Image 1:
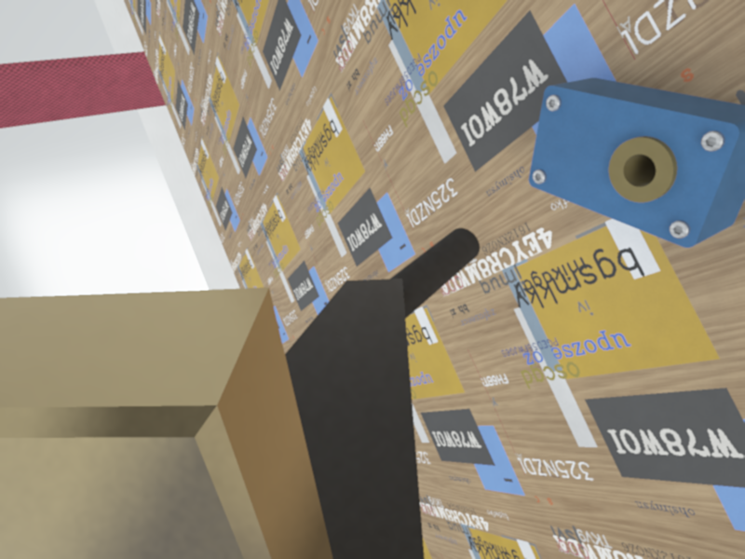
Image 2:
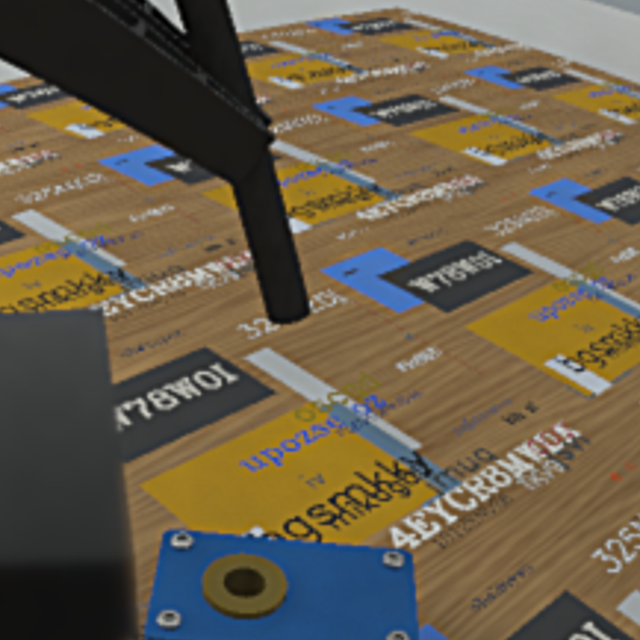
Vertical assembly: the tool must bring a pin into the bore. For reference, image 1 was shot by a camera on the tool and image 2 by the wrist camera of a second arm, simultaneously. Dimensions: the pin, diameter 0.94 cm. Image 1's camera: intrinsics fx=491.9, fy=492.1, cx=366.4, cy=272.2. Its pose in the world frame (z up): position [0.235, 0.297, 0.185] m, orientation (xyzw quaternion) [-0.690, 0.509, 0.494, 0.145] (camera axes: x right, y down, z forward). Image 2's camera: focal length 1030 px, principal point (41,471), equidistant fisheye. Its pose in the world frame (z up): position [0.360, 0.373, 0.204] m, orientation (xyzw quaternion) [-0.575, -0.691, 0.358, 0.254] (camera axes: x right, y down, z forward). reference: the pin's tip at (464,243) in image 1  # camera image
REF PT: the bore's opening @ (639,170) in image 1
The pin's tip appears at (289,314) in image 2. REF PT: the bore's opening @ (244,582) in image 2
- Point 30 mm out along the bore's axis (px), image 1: (581,191)
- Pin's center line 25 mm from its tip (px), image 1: (410,287)
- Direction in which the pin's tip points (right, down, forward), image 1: [0.63, -0.45, 0.63]
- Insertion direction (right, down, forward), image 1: [0.83, -0.30, 0.47]
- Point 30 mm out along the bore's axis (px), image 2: (253,487)
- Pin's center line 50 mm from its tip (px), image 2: (227,86)
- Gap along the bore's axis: 71.4 mm
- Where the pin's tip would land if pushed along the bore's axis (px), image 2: (265,565)
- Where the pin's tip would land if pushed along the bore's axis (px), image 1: (619,185)

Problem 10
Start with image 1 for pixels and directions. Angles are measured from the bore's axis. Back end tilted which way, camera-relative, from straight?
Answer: Toward the camera.

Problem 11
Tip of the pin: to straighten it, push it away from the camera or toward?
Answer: Toward

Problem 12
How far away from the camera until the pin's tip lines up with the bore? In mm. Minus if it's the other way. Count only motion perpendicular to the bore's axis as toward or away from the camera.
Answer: -7.9

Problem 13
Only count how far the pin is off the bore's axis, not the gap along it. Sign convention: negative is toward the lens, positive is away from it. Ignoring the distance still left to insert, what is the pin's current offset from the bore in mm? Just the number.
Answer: 7.9

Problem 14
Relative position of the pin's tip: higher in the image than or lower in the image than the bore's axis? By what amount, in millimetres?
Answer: Lower, 2.5 mm
